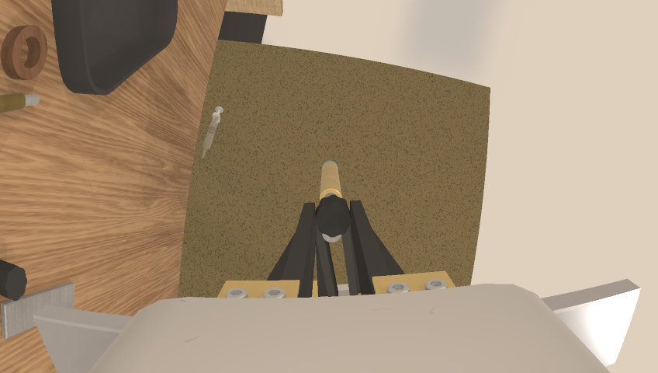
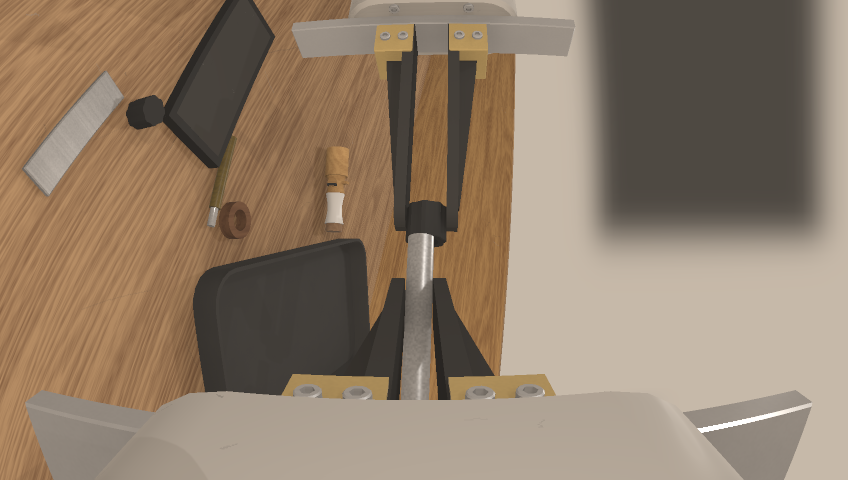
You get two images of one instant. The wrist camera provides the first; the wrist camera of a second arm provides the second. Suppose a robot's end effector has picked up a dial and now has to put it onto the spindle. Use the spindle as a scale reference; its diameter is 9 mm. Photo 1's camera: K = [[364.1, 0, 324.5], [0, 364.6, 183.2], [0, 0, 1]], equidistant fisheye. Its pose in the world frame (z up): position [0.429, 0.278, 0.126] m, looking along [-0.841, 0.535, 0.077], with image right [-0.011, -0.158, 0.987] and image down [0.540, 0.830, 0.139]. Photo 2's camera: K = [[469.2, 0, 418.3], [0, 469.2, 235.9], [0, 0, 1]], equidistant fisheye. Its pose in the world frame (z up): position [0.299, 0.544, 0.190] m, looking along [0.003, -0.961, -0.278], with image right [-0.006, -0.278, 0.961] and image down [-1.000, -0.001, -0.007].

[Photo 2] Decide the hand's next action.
Move the dial 0.0017 m left and 0.0119 m closer to the camera. Then guide it straight on.

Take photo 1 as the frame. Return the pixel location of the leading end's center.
(332, 210)

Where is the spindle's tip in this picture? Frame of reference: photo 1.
(331, 233)

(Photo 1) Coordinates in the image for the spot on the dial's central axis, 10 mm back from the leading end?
(333, 217)

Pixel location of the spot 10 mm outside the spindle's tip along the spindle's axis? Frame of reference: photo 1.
(332, 241)

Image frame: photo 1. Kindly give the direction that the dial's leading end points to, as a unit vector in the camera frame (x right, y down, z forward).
[0.01, -0.22, 0.98]

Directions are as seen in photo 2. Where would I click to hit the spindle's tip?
(421, 237)

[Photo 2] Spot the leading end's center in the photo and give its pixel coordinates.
(425, 241)

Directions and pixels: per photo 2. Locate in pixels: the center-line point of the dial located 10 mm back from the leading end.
(426, 217)

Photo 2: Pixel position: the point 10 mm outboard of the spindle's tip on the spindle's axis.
(422, 210)

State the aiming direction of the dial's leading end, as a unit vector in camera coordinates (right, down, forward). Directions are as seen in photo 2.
[-0.04, 0.94, -0.34]

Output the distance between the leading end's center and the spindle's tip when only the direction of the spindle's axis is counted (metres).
0.0026

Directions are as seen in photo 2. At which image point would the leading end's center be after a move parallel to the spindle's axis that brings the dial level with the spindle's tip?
(425, 248)

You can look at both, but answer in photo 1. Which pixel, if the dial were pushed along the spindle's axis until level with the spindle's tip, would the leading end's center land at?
(332, 209)
